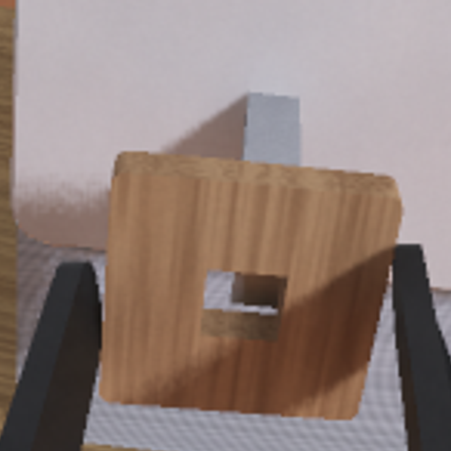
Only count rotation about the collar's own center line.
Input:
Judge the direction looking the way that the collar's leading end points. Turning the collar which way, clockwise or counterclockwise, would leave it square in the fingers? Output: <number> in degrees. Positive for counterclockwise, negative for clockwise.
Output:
11.3

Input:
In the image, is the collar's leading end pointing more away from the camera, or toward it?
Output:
away

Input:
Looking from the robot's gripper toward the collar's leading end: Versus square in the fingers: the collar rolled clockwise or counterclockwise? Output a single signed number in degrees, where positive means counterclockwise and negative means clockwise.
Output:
-11.3

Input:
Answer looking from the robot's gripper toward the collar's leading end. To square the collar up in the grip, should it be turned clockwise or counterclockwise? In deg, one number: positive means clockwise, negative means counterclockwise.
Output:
-11.3

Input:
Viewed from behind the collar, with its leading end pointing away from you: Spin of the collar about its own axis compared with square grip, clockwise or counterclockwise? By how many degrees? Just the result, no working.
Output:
clockwise, 11.3°
